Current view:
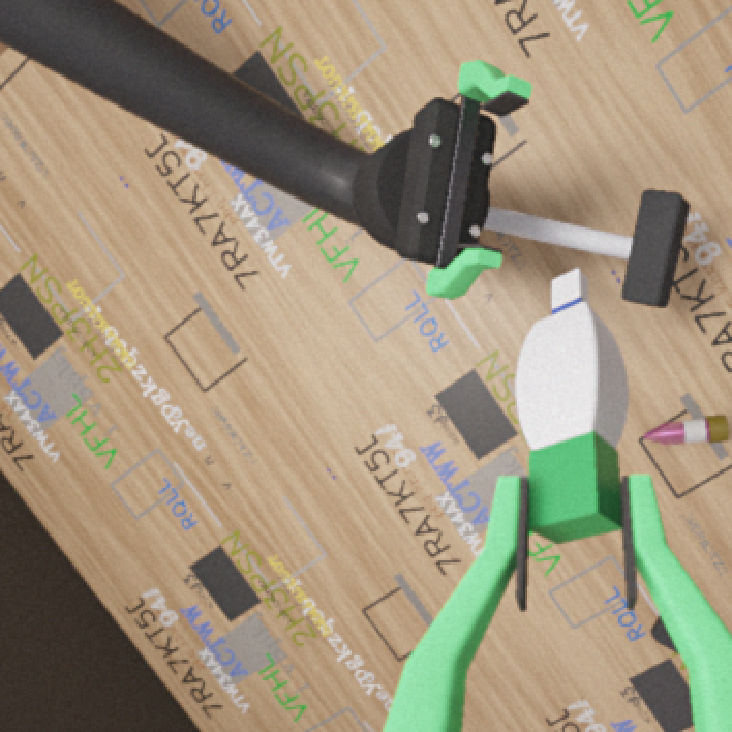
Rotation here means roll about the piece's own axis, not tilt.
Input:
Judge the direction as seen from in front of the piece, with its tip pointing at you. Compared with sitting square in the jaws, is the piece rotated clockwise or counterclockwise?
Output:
clockwise
